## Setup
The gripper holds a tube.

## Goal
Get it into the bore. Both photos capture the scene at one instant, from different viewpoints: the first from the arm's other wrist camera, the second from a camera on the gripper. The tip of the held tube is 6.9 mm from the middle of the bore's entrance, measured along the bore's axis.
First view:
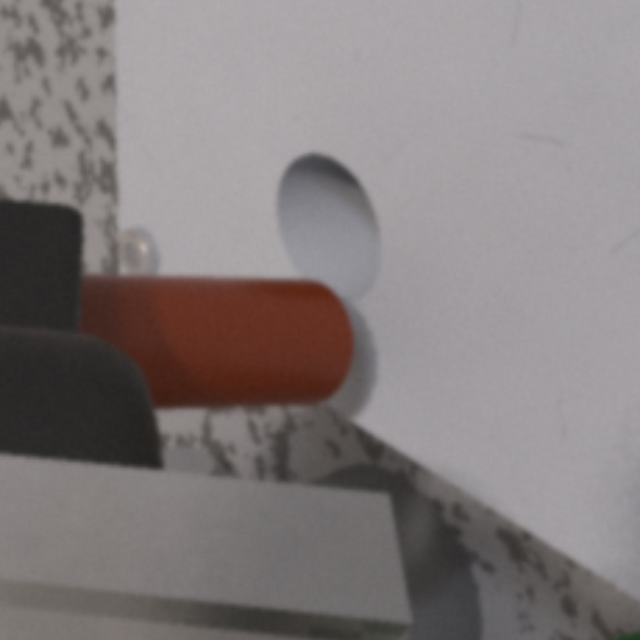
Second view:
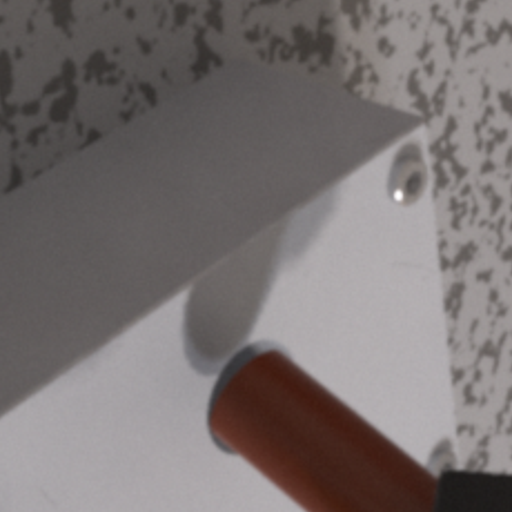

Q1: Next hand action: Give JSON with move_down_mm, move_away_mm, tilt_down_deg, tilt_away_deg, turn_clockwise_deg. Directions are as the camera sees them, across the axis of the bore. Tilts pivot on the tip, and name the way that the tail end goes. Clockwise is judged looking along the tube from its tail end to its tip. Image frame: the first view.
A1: {"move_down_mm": -9.4, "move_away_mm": 0.3, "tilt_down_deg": 14, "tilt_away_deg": 11, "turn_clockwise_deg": 0}
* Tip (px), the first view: (305, 342)
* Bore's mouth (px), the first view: (326, 228)
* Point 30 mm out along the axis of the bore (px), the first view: (60, 313)
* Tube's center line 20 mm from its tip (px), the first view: (137, 342)
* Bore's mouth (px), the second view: (253, 397)
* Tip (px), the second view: (249, 393)
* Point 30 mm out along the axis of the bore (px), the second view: (448, 497)
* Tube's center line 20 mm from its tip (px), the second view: (382, 504)
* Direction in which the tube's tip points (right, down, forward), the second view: [-0.73, -0.61, 0.30]
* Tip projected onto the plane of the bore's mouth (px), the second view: (206, 372)
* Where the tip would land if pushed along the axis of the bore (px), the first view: (363, 321)
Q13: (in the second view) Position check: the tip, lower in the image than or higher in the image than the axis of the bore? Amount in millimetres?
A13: 0 mm
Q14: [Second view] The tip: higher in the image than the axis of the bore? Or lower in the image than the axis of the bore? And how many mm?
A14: 0 mm
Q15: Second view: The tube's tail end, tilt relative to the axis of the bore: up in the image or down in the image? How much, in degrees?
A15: Down, 11.6°
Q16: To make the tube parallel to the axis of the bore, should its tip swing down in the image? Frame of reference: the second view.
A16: Yes
